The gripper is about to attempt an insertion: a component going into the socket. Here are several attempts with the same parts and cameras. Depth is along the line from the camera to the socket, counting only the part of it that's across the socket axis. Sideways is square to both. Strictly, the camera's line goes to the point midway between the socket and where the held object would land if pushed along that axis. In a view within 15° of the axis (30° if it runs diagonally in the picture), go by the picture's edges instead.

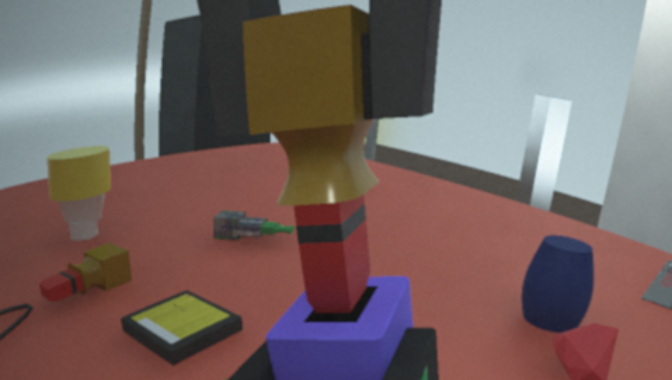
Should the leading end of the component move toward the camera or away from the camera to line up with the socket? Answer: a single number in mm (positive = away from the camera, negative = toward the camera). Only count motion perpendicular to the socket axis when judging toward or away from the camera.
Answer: 0.0
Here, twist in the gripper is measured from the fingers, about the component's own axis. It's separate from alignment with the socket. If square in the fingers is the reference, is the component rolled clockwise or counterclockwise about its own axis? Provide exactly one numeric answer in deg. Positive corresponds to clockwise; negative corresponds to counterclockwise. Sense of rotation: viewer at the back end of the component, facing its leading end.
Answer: 0.0
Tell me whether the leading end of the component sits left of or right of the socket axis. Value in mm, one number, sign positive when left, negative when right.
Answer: 0.0

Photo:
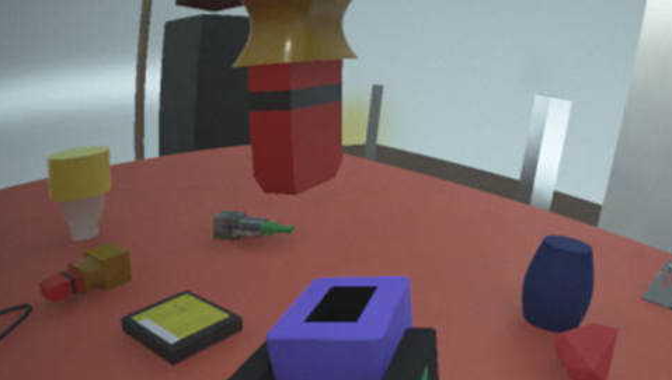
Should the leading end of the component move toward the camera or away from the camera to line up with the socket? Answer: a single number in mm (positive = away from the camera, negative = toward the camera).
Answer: 3.2
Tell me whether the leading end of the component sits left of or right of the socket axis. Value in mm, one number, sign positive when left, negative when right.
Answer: 5.3

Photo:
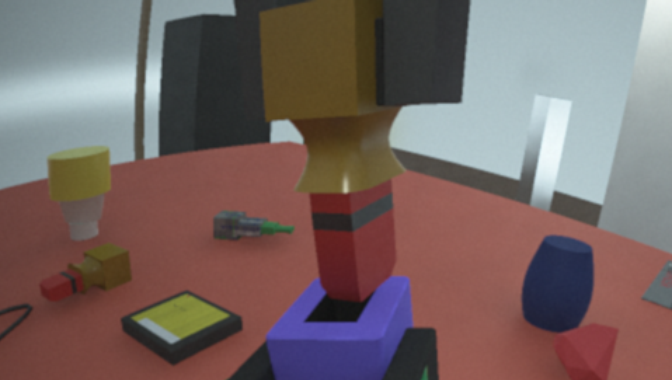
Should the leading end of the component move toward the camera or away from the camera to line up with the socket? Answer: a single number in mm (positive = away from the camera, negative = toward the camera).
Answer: -0.7
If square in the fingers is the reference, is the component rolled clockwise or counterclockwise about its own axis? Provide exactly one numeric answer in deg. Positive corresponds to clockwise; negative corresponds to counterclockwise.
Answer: 0.0
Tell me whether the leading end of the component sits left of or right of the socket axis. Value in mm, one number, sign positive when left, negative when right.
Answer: -4.2

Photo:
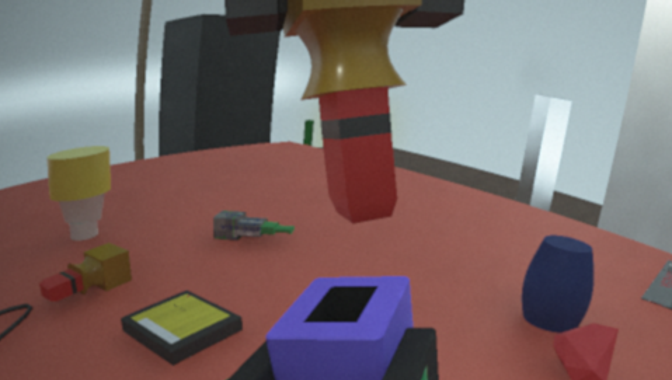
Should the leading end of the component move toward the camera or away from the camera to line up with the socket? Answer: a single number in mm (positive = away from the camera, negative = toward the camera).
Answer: 5.4
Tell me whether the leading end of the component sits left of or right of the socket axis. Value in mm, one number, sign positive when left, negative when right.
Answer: -5.6

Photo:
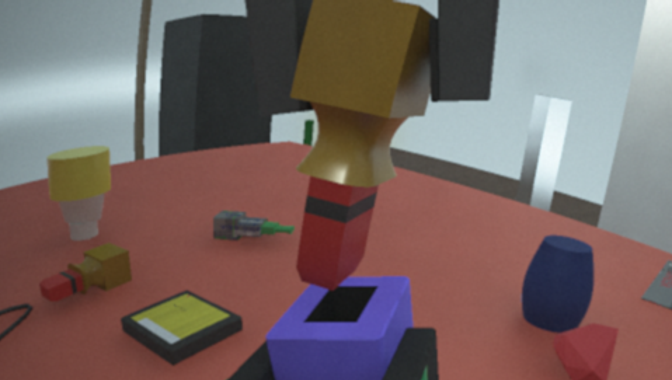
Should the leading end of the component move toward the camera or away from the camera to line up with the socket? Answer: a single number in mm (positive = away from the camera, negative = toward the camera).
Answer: -5.0
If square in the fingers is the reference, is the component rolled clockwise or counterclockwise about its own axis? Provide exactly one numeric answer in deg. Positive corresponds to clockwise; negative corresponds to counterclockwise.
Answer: 4.9
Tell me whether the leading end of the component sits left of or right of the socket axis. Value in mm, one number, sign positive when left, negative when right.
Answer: 2.0

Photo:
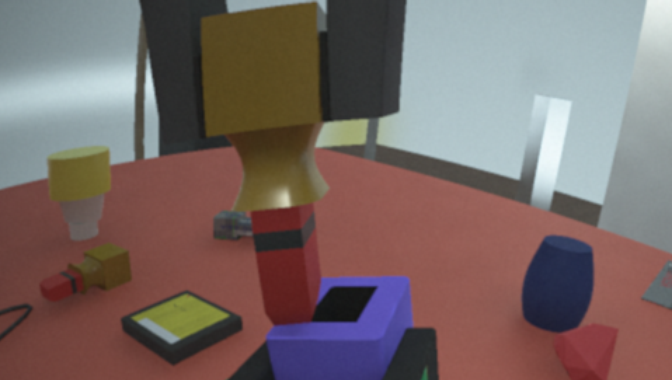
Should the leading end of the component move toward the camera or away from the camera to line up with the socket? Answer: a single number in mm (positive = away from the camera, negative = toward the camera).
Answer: 3.5
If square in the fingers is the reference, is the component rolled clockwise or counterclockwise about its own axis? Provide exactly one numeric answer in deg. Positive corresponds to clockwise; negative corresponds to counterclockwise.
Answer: -12.5
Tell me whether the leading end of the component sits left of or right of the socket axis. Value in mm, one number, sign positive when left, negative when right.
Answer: 9.2

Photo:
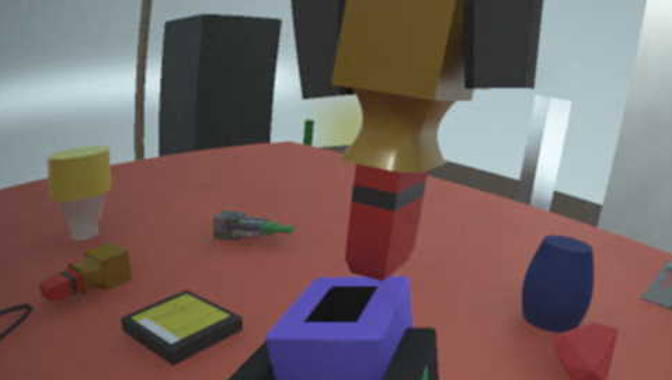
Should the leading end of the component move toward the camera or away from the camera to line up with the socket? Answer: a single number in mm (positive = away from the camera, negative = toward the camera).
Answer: -1.9
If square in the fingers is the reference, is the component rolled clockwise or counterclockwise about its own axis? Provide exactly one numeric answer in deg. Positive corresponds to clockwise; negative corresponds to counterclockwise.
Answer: -0.2
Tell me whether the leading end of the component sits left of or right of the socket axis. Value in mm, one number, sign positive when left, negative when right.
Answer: -8.3
